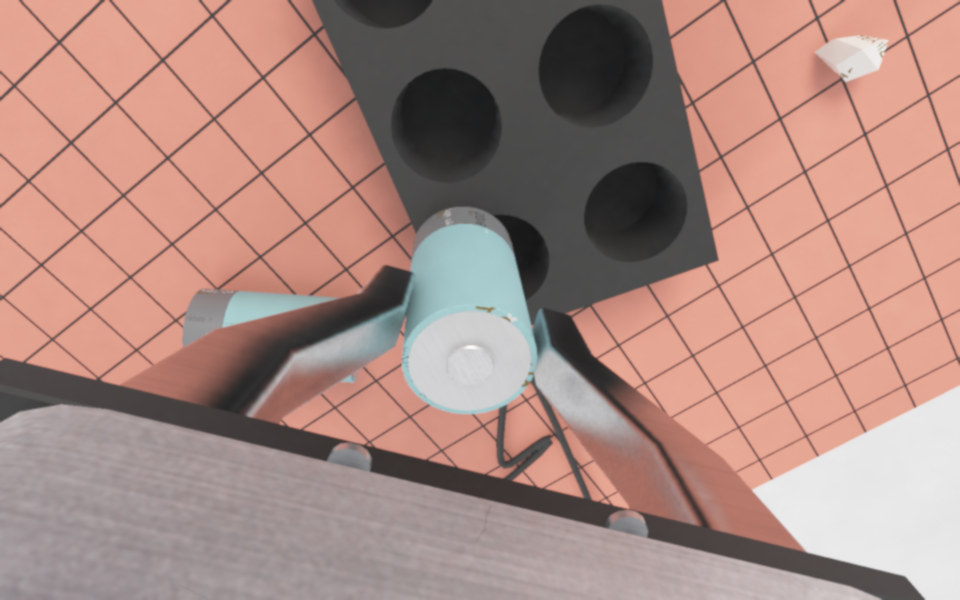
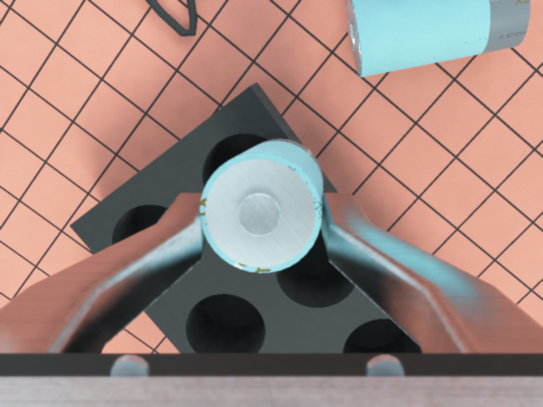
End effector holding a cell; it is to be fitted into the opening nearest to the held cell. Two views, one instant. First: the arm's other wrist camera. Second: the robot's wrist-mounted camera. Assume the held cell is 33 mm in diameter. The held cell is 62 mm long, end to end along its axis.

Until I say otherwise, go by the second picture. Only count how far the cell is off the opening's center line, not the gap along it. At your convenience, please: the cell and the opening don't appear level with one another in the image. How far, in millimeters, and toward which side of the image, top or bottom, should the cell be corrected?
Toward the top, 1.1 mm

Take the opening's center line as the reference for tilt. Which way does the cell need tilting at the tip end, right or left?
Left

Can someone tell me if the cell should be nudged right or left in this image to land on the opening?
It should be nudged left.

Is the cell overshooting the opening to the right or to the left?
right

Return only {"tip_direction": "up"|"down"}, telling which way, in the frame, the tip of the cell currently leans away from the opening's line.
{"tip_direction": "down"}

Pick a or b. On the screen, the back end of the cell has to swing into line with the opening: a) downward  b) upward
a

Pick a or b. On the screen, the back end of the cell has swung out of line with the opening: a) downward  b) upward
b
